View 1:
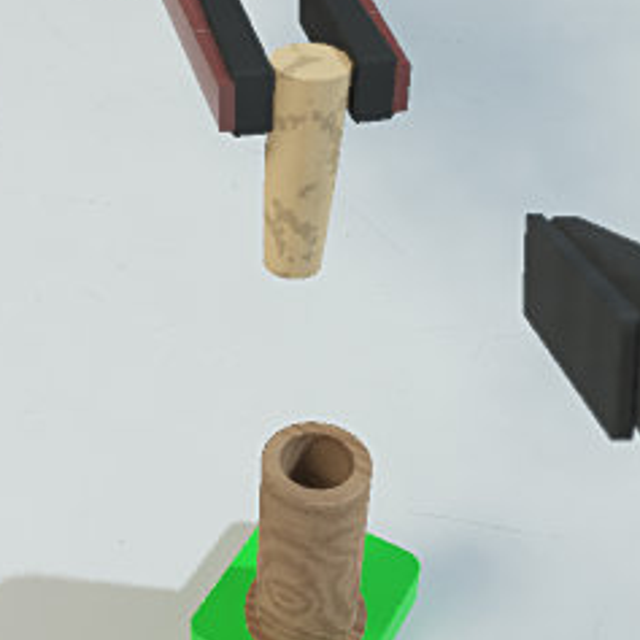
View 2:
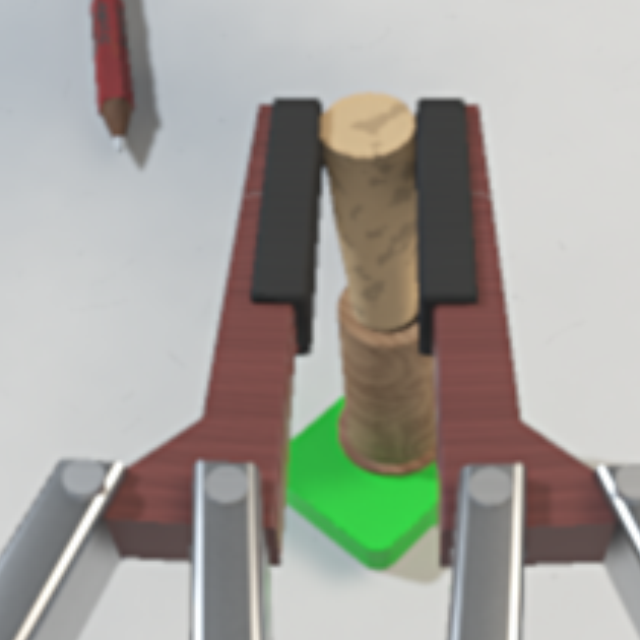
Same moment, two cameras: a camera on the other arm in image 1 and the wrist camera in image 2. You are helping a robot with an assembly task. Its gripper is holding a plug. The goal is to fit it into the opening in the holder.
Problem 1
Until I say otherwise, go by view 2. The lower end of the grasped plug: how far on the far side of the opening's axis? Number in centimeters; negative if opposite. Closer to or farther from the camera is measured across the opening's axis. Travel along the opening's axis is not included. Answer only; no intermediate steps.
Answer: -2.20

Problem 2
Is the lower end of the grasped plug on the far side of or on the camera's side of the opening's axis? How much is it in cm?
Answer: Camera's side, 2.20 cm

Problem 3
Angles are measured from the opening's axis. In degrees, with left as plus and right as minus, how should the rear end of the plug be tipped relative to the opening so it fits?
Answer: -2°

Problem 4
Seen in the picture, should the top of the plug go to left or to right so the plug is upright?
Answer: right

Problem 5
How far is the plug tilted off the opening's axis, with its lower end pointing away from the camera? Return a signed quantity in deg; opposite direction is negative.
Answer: 1
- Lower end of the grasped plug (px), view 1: (292, 262)
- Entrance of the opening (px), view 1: (316, 460)
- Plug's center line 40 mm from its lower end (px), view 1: (310, 61)
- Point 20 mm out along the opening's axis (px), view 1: (323, 376)
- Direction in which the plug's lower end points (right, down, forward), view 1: [-0.02, 0.84, 0.54]
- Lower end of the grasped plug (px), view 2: (385, 305)
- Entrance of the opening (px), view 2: (388, 306)
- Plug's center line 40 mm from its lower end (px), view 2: (366, 124)
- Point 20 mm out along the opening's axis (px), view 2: (385, 234)
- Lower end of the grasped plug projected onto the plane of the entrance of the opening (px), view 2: (389, 401)
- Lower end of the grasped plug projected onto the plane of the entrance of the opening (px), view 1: (286, 375)

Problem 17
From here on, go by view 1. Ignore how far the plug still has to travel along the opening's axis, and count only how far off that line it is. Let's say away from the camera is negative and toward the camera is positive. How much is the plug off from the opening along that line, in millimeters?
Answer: -21.0 mm

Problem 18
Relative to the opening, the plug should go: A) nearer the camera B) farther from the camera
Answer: A

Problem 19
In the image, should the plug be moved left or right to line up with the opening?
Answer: Right

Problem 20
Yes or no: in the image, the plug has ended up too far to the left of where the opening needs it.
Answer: Yes
